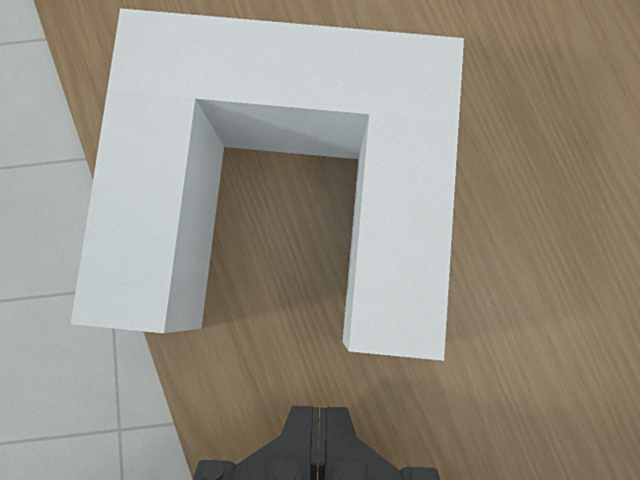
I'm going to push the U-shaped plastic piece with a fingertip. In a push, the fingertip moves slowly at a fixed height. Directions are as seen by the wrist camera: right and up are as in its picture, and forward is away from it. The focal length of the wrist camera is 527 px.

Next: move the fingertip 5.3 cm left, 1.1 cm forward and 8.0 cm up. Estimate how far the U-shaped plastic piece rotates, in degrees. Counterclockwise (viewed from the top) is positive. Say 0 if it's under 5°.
-38
